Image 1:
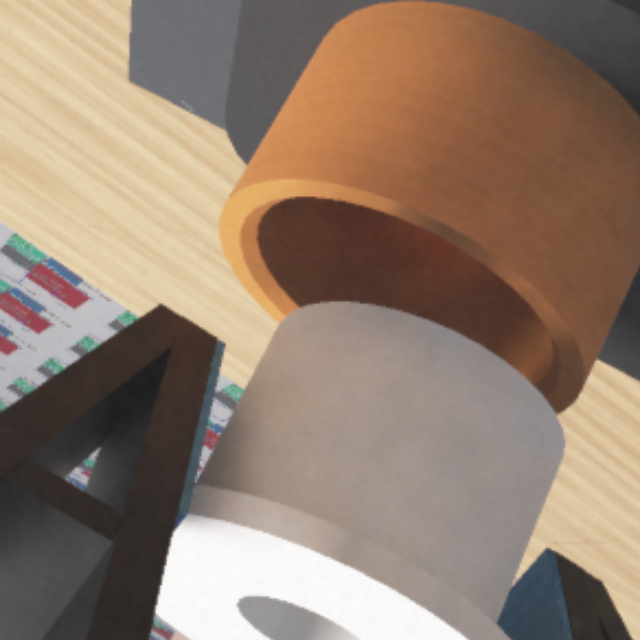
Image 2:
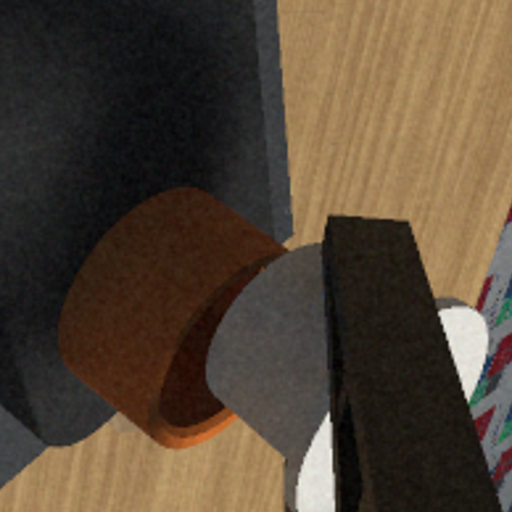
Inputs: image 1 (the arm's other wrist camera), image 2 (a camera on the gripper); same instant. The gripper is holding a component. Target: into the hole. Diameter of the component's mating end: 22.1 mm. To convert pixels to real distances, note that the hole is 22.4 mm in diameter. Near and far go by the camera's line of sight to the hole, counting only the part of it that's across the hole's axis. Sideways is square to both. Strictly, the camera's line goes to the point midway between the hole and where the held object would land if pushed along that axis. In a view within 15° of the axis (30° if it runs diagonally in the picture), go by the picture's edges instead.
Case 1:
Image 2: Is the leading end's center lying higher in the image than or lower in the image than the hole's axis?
higher
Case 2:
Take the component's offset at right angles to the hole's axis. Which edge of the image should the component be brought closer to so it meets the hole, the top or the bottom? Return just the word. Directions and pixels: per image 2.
bottom
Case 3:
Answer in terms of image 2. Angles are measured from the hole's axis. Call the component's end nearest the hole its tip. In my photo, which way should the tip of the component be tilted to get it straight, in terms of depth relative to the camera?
Toward the camera
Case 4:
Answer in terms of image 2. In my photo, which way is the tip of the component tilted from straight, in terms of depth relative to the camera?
Away from the camera
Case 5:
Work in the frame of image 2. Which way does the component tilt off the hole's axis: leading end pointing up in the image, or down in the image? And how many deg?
up, 3°
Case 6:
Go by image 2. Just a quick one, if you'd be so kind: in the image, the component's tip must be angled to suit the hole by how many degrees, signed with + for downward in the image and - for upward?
+3°
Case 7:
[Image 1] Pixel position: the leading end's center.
(416, 399)
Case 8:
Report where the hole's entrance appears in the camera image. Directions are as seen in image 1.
(396, 310)
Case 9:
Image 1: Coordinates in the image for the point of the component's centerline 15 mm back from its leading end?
(331, 581)
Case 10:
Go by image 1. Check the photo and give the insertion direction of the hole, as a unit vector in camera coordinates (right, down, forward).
[0.43, -0.82, 0.38]
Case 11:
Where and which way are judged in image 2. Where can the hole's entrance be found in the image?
(232, 352)
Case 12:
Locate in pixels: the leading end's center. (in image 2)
(277, 323)
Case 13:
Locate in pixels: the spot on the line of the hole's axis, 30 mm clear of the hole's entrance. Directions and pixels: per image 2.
(429, 503)
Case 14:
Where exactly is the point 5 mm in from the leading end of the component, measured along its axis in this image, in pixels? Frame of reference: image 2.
(307, 348)
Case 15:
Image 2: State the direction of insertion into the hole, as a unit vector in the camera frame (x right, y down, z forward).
[-0.72, -0.51, 0.48]
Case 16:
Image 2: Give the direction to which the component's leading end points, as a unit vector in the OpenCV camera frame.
[-0.67, -0.52, 0.53]
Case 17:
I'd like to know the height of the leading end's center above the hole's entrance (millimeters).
3.3 mm
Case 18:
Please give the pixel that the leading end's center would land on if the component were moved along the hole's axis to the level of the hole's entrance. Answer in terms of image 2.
(257, 308)
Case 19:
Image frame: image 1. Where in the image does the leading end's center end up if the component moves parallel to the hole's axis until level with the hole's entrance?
(435, 361)
